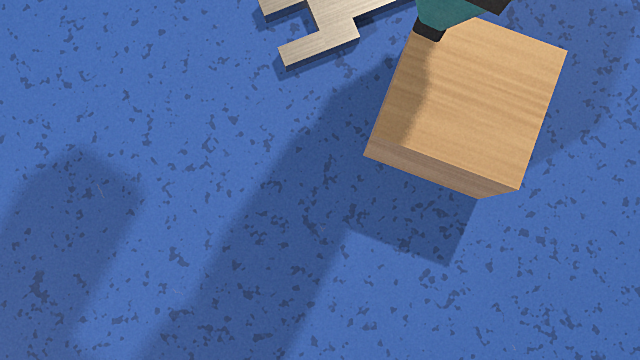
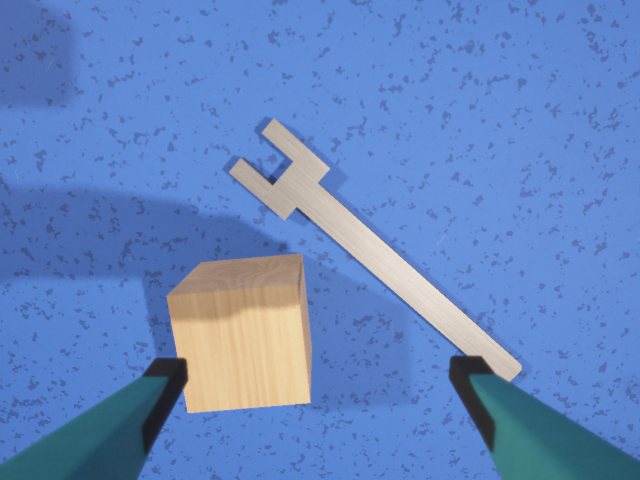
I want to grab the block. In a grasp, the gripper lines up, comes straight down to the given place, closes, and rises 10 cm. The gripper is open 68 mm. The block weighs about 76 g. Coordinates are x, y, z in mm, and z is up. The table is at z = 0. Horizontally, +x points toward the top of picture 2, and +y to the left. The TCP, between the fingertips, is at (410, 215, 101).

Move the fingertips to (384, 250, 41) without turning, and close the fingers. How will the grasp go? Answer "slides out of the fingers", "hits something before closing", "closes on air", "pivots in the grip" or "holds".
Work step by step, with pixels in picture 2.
Open fingertips: (154, 350) and (317, 349)
Their height above the table: 41 mm
Way in: clear.
The fingers overlap it by 7 mm from their tips.
Width at the pads: 50 mm
Once gripped, the pads press on it head-on.
Weight: about 76 g
Center of mass: (250, 325), 3 mm horizontally from the middle of where it's gripped
The pads can hold that.
Answer: holds

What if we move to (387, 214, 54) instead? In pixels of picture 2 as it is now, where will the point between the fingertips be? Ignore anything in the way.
(321, 358)

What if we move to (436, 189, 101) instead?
(423, 271)

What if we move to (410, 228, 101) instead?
(268, 368)

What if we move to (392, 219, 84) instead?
(306, 392)

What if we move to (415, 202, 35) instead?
(351, 273)
